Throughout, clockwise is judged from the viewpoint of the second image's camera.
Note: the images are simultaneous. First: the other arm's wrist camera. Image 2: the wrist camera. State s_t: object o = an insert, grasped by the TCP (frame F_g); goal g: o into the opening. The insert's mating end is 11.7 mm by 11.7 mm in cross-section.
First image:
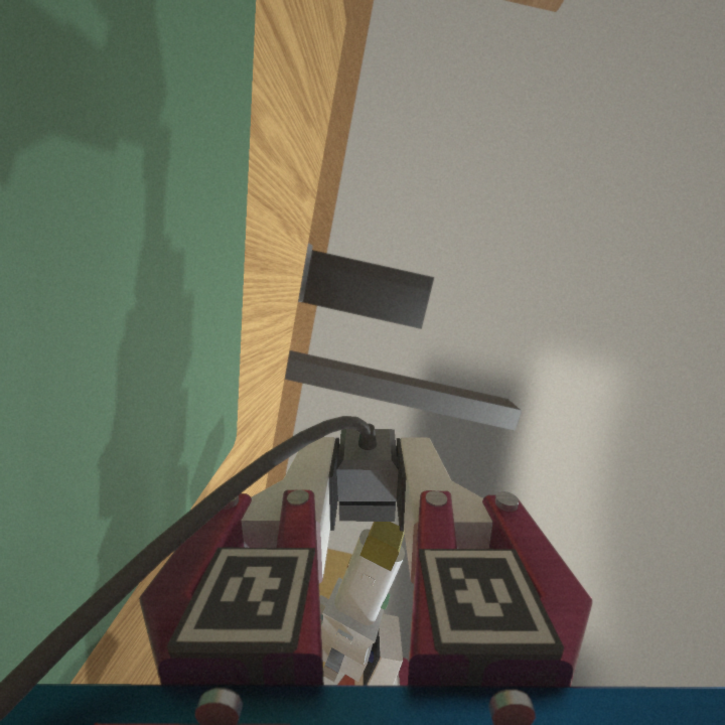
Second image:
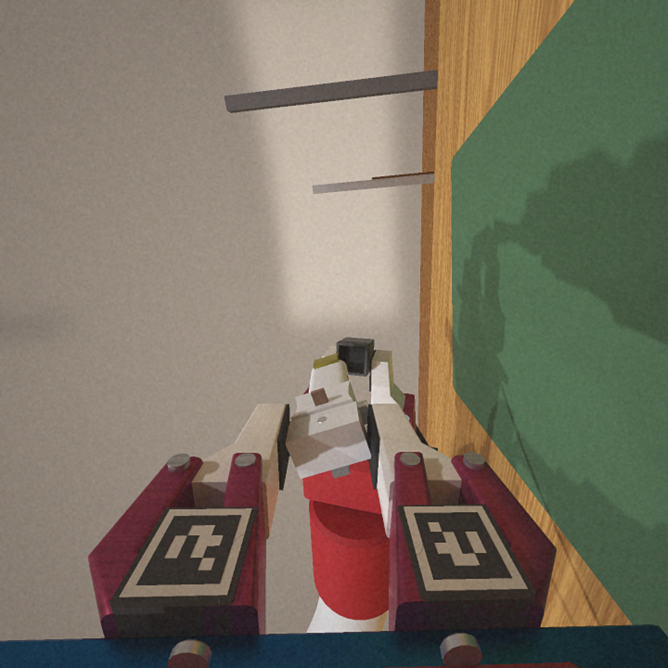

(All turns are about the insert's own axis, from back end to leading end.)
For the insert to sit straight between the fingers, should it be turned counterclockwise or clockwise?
Clockwise
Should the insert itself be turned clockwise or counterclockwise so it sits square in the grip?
Clockwise
